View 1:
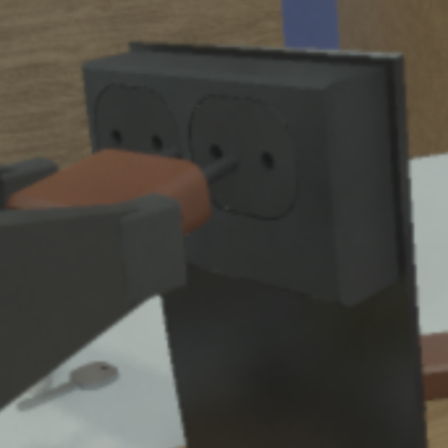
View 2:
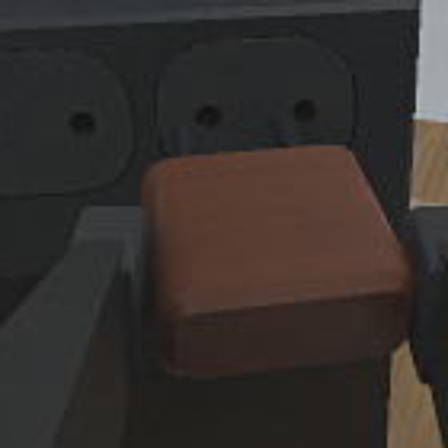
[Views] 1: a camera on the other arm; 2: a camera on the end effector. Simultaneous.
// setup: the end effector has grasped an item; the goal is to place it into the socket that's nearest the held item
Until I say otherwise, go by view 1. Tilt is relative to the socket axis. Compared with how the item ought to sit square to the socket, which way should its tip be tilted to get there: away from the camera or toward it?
Toward it

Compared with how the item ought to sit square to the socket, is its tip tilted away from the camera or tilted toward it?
Away from the camera

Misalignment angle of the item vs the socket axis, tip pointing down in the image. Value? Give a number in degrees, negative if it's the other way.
-7

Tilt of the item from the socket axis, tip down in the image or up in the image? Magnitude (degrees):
up, 7°

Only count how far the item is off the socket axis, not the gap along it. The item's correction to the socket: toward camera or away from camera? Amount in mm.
Toward camera, 4.5 mm.

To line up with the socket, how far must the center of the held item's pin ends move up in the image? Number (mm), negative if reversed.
-3.1

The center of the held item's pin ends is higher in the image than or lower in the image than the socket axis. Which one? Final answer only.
higher

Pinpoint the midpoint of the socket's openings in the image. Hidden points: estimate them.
[240, 157]

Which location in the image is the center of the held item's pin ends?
[204, 156]

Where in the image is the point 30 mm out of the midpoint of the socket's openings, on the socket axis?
[153, 187]

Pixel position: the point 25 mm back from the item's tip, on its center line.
[140, 192]

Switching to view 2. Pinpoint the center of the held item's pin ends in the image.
[230, 126]

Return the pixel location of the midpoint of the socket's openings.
[256, 114]

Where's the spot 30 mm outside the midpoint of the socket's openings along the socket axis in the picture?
[267, 193]

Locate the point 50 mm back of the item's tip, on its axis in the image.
[288, 314]

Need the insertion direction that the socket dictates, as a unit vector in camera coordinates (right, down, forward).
[-0.04, -0.44, 0.90]

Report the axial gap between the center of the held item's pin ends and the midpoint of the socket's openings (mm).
7.8 mm

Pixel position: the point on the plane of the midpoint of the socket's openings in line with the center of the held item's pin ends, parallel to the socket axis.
[229, 109]

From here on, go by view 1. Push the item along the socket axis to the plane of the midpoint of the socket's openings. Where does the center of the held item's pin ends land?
[226, 149]

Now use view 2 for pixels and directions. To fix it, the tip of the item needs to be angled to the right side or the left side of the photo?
It needs to be angled to the right side.

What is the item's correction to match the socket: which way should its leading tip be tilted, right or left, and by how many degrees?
Right, 7 degrees
